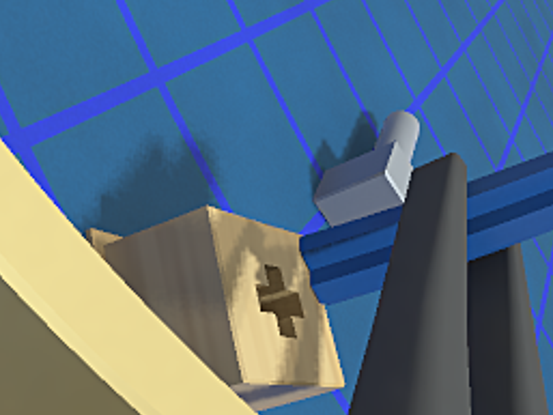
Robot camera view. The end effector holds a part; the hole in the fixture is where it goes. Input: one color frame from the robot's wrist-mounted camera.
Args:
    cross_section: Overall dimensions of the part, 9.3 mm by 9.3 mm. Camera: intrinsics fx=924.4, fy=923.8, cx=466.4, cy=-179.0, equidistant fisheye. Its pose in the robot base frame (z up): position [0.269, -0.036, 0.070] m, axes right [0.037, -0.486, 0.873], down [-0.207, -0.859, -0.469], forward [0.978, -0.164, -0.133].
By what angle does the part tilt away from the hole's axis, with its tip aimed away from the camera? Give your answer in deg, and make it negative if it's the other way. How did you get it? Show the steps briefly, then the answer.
If it were straight, the part would be seen about 62° from end-on
It's seen about 79° from end-on
Its back end leans 79 - 62 = 17° farther from the camera, so its tip points closer to the camera
Answer: -17
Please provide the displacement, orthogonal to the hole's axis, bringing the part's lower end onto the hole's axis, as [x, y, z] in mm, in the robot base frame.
[-0.2, -2.4, 0.0]
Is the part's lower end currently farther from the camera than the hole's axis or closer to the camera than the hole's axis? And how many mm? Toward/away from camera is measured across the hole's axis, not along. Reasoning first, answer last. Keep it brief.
Tip at [312, 272], hole at [280, 301]
Gap along the axis ≈ 6.5 mm
Pushed straight in, it lands at [269, 287]
Its miss has a component of 4.6 px closer to the camera
Scale that way ≈ 4.02 px/mm
Offset = 4.6 / 4.02 = 1.1 mm
Answer: Closer, 1.1 mm
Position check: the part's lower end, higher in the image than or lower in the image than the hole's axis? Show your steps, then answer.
Tip at [312, 272], hole at [280, 301]
Gap along the axis ≈ 6.5 mm
Pushed straight in, it lands at [269, 287]
Its miss has a component of 16.8 px up in the image
Scale that way ≈ 7.79 px/mm
Offset = 16.8 / 7.79 = 2.2 mm
Answer: Higher
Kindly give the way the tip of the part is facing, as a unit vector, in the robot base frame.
[-0.23, 0.21, -0.95]
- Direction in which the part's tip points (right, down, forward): [-0.94, 0.31, -0.13]
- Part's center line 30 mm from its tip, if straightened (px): [532, 184]
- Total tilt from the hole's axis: 18°
